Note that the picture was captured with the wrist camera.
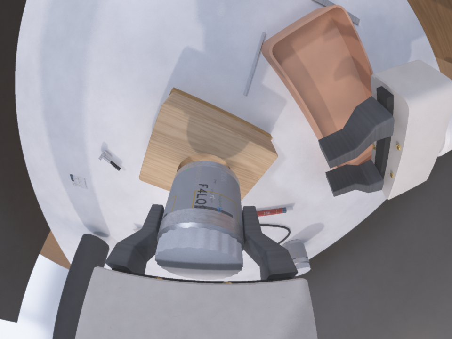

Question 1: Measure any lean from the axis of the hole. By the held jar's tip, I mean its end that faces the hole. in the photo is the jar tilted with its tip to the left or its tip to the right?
right
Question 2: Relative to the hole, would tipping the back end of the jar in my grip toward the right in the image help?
Yes
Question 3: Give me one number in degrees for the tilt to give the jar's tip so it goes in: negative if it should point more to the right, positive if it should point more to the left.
+2°
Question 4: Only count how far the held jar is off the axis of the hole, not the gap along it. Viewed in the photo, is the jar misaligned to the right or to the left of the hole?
Right
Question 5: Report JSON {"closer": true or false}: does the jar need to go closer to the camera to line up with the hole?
{"closer": false}
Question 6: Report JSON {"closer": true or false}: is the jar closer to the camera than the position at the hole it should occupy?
{"closer": true}
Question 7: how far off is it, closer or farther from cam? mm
closer, 17 mm
